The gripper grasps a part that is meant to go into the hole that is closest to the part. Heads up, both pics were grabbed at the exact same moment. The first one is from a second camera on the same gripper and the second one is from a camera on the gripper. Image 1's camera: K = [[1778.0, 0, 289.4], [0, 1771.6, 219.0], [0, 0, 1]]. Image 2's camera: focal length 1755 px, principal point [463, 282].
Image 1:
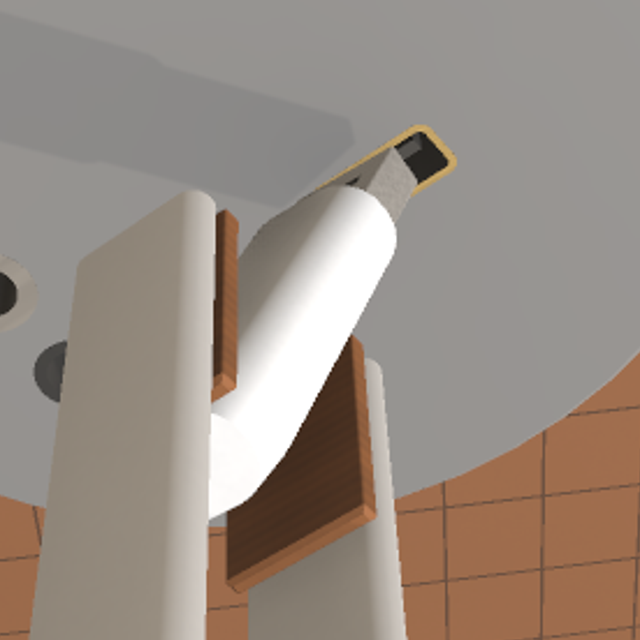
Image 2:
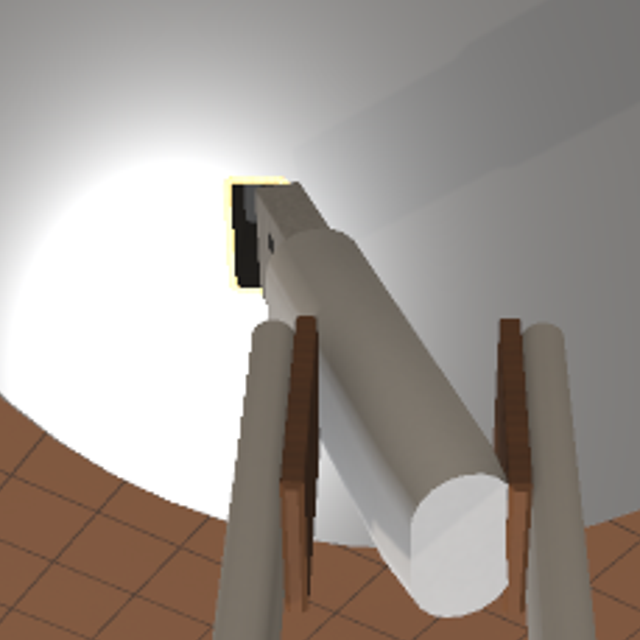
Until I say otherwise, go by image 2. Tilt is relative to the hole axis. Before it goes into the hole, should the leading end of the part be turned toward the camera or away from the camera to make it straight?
toward

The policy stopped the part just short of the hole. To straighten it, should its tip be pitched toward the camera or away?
Its tip should be pitched toward the camera.

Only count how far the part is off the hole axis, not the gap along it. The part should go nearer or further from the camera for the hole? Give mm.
Further, 2.1 mm.

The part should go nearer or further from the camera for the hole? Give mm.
Further, 2.1 mm.

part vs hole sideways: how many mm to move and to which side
2.0 mm, left

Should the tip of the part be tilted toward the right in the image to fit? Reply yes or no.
yes

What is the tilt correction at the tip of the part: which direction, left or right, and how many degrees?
Right, 18°

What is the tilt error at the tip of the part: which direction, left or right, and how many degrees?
Left, 18°
